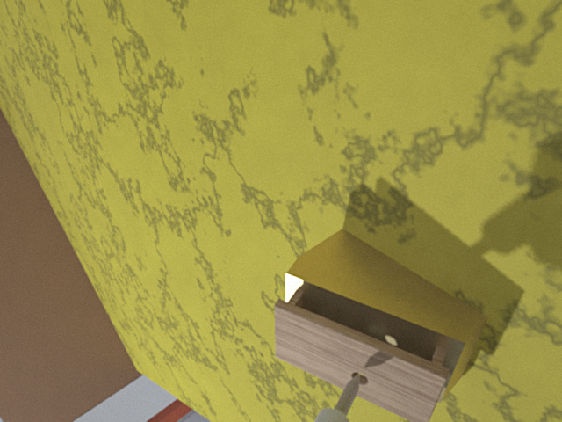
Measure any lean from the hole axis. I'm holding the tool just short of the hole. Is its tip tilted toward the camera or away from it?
Away from the camera.
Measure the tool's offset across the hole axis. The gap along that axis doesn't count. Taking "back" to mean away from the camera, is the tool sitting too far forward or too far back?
too far forward
